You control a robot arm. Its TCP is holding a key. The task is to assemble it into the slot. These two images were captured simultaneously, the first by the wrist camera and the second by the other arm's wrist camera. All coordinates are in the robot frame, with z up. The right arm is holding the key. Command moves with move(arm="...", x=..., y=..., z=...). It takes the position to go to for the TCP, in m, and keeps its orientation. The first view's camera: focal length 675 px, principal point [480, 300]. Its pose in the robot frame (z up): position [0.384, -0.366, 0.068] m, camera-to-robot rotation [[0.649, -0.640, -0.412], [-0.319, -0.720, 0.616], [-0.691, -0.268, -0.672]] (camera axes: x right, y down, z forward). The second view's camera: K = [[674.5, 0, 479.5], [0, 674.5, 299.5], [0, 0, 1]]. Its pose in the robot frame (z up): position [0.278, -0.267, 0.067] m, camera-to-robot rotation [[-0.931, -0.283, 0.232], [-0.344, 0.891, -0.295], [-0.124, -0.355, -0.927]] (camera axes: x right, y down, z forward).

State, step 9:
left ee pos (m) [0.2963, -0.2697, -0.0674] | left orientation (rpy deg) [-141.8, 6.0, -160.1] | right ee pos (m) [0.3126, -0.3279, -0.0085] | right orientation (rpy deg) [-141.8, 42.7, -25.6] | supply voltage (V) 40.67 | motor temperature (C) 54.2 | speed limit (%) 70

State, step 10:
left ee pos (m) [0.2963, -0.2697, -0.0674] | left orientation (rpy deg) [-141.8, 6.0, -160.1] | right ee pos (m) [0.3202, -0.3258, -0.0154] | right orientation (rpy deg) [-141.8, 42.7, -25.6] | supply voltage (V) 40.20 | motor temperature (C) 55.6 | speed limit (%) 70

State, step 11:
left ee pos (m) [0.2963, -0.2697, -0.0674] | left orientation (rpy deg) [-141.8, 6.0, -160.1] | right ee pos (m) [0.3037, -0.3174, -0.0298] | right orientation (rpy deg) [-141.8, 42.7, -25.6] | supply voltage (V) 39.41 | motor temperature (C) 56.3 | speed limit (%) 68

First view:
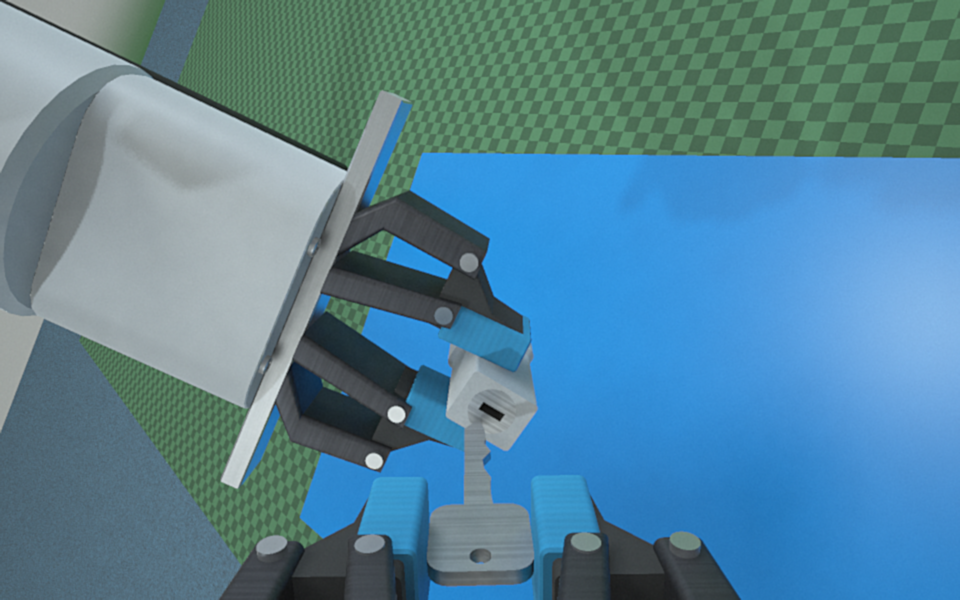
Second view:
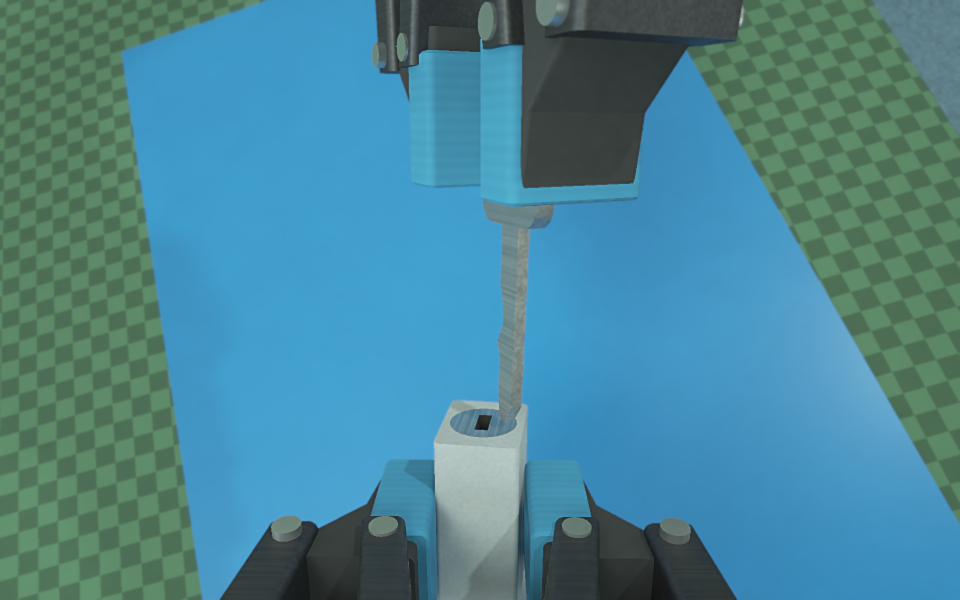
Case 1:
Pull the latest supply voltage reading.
39.41 V
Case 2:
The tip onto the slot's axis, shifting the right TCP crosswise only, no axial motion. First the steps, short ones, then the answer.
Now at [0.3037, -0.3174, -0.0298]
Move by [0.0045, 0.0004, -0.0011]
x: 0.3037 + 0.0045 = 0.3082
y: -0.3174 + 0.0004 = -0.3170
z: -0.0298 - 0.0011 = -0.0309
Answer: move(arm="right", x=0.3082, y=-0.3170, z=-0.0309)
